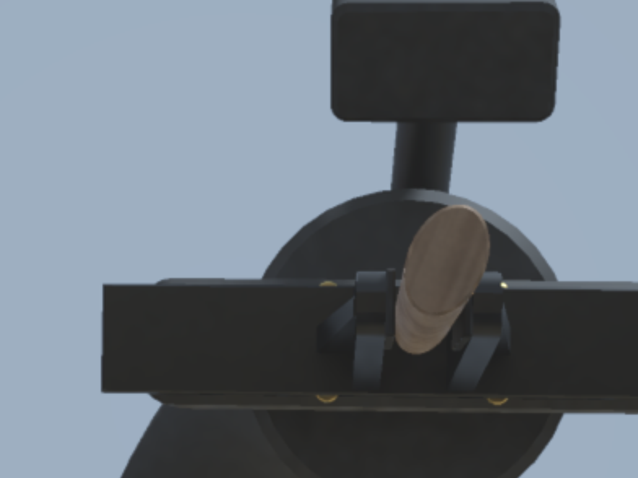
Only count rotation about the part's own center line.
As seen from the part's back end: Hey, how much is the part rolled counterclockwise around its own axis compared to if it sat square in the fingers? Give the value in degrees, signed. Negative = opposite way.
22
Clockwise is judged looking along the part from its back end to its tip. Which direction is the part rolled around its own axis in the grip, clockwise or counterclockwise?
counterclockwise
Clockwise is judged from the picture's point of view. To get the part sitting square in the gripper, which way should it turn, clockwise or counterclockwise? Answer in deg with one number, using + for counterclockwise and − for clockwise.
22
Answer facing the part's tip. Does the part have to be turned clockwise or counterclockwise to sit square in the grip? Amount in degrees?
counterclockwise, 22 deg
